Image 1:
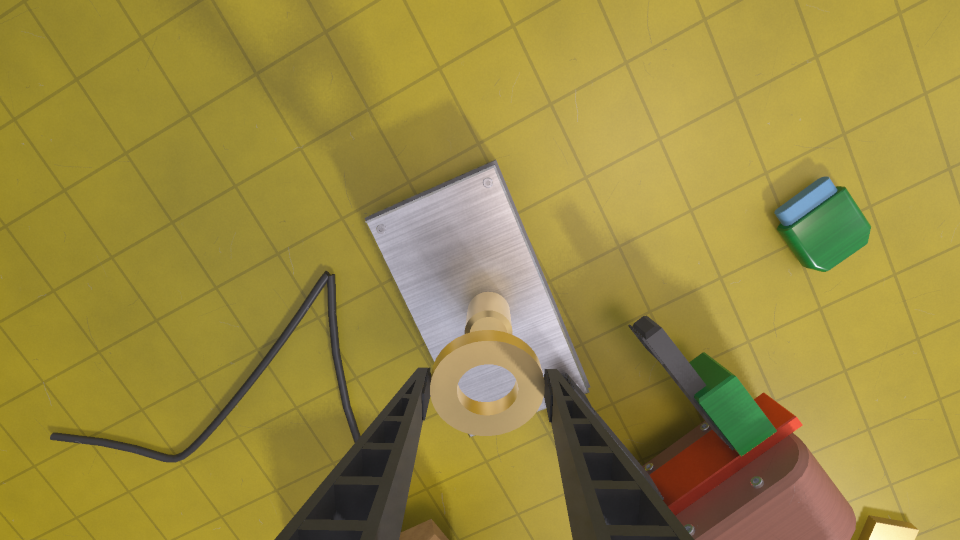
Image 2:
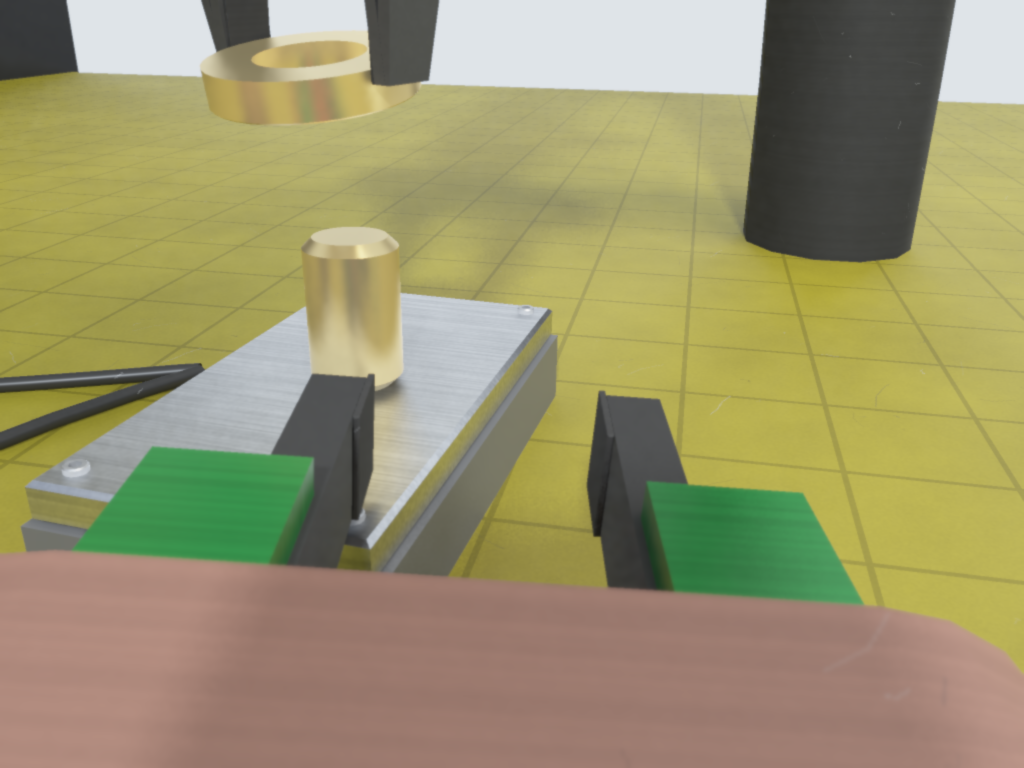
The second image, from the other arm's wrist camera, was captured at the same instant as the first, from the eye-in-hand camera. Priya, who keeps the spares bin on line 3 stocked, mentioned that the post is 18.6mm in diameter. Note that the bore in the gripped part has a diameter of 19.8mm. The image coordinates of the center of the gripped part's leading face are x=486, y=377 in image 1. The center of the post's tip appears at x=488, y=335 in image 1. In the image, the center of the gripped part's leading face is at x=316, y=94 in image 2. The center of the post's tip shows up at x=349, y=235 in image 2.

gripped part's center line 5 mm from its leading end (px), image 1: x=487, y=386
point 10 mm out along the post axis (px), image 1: x=488, y=344
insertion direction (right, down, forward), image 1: [0.02, -0.23, 0.97]
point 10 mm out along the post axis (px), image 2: x=346, y=183
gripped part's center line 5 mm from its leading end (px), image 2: x=311, y=64
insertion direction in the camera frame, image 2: [-0.01, 0.92, 0.40]
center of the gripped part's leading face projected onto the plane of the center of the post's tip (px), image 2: x=326, y=240
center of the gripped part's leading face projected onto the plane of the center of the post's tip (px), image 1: x=487, y=347
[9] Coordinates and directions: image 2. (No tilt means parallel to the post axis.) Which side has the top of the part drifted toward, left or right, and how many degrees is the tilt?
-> Left, 5°
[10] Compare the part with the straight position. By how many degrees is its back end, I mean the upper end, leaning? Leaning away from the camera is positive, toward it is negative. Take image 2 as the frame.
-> -8°
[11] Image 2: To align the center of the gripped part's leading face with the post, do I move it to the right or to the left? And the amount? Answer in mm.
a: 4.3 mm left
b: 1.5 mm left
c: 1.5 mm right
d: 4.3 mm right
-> d
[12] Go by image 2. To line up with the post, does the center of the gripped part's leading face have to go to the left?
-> no
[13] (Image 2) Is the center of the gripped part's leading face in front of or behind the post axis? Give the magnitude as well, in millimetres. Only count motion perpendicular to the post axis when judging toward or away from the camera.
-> in front, 2.8 mm
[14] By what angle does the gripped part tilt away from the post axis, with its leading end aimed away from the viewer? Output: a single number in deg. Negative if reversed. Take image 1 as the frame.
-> -9
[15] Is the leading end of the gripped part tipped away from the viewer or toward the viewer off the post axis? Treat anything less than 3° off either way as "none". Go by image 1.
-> toward
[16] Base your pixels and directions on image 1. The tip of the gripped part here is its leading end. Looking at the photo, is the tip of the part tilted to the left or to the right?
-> To the left.
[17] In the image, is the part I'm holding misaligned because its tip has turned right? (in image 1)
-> No
